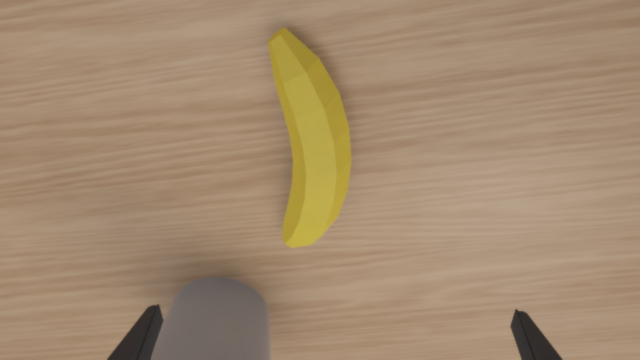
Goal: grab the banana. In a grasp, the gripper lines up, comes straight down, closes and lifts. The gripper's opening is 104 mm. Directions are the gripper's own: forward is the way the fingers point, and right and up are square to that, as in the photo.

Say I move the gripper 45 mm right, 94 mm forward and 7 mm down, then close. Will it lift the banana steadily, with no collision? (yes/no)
no

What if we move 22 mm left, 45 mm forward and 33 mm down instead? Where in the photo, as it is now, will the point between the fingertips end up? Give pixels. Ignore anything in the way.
(280, 281)

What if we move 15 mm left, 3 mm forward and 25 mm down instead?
(288, 358)
